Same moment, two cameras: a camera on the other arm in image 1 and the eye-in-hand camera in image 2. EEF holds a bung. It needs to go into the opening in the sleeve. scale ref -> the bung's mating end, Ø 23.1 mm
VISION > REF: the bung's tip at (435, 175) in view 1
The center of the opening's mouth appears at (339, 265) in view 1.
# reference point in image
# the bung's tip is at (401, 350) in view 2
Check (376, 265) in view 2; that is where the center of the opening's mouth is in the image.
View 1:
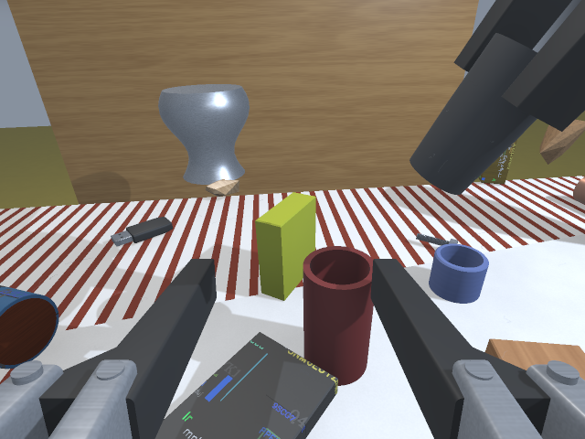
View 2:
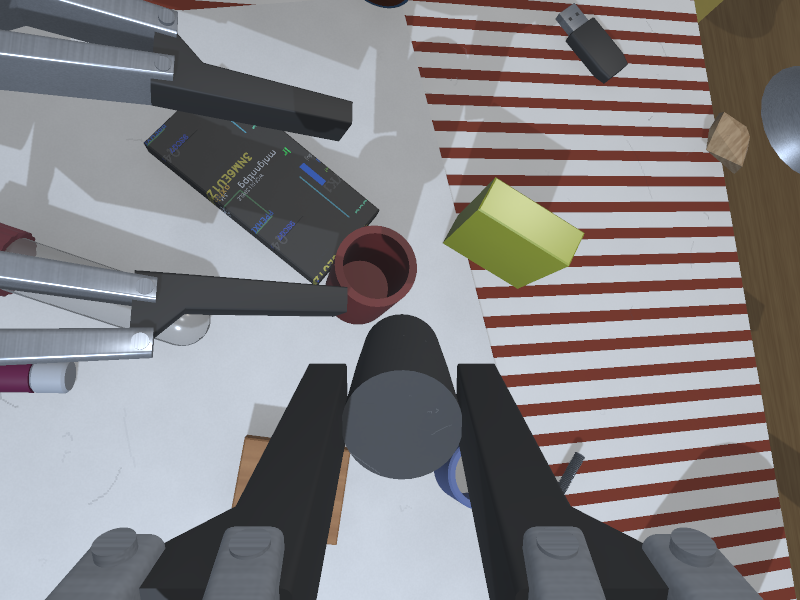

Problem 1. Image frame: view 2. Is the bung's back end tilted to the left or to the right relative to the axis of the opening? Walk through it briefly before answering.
Leading end at (401, 350)
30 mm back along its center line: (401, 399)
If it were straight, that would be at (429, 340)
The difference has a component of 24.0 px to the left
At about 4.39 px/mm, that's 24.0 / 4.39 = 5.5 mm
Its back end leans asin(5.5 / 30) = 11° that way, so its leading end points to the right
Answer: left
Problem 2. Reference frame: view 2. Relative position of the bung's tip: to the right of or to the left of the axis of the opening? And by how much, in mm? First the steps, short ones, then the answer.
Leading end at (401, 350), opening at (376, 265)
Gap along the axis ≈ 36.3 mm
Pushed straight in, it lands at (379, 357)
Its miss has a component of 3.8 px to the right
Scale that way ≈ 2.87 px/mm
Offset = 3.8 / 2.87 = 1.3 mm
Answer: 1.3 mm right
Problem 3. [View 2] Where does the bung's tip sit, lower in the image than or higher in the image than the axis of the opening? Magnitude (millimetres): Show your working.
Leading end at (401, 350), opening at (376, 265)
Gap along the axis ≈ 36.3 mm
Pushed straight in, it lands at (379, 357)
Its miss has a component of 92.0 px toward the bottom of the picture
Scale that way ≈ 2.87 px/mm
Offset = 92.0 / 2.87 = 32.1 mm
Answer: 32.1 mm lower
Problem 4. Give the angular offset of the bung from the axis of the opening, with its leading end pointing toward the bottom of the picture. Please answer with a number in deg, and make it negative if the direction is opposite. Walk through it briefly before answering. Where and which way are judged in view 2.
Leading end at (401, 350)
30 mm back along its center line: (401, 399)
If it were straight, that would be at (429, 340)
The difference has a component of 58.5 px toward the bottom of the picture
At about 4.54 px/mm, that's 58.5 / 4.54 = 12.9 mm
Its back end leans asin(12.9 / 30) = 25° that way, so its leading end points toward the top of the picture
Answer: -25
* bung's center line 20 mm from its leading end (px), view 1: (477, 124)
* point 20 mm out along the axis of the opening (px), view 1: (341, 220)
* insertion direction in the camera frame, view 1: [0.03, 0.89, 0.46]
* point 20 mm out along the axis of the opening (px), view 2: (386, 251)
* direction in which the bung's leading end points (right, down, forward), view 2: [0.00, -0.28, 0.96]
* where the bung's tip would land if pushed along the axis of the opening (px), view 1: (419, 261)
